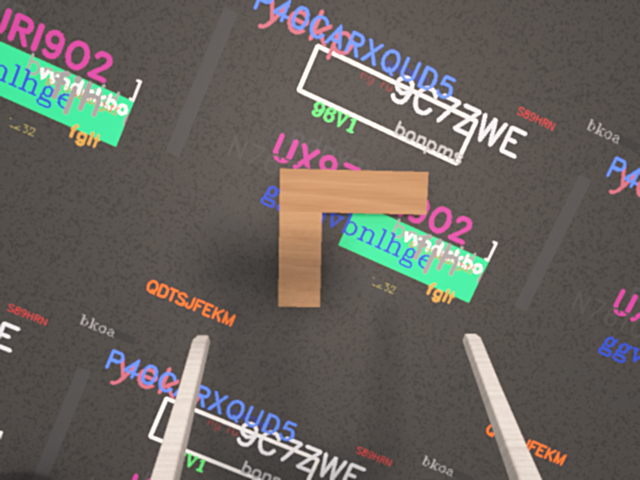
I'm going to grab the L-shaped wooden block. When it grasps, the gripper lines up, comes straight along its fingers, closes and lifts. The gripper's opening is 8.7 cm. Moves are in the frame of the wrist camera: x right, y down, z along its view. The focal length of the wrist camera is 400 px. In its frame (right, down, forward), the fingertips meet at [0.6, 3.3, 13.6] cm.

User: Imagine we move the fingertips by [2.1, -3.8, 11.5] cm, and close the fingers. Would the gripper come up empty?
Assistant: Yes.

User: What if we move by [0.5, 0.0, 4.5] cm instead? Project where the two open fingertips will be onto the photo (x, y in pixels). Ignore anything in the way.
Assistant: [247, 314] and [438, 313]

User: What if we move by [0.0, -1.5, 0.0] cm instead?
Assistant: [208, 294] and [464, 293]

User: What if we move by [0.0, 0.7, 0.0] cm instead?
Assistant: [209, 360] and [463, 358]

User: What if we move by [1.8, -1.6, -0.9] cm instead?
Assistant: [259, 295] and [531, 294]
